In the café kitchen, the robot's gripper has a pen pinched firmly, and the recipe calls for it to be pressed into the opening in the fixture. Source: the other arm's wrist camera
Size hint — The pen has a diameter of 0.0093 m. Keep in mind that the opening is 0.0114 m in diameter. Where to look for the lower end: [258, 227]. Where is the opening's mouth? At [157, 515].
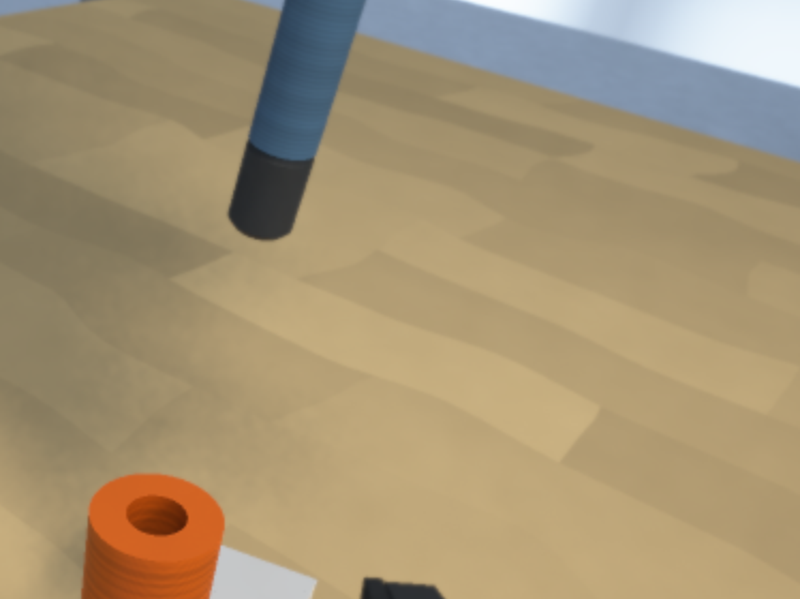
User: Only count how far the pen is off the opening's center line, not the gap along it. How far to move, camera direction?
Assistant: 2.3 mm away from the camera.
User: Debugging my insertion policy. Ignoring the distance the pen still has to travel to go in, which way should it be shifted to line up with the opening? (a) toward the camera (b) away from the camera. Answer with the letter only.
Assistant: b
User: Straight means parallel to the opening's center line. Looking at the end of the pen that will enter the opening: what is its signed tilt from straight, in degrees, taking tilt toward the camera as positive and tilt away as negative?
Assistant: -4°
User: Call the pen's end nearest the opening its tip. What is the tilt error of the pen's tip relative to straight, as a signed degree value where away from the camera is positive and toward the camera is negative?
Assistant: +4°
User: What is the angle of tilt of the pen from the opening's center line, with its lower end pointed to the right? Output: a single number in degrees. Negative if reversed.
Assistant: -5
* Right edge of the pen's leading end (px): [283, 233]
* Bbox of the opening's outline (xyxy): [125, 495, 188, 535]
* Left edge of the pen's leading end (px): [233, 221]
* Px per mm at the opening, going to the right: 5.5
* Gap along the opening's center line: 5.62 cm
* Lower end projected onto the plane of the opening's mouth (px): [200, 530]
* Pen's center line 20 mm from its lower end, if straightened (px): [287, 74]
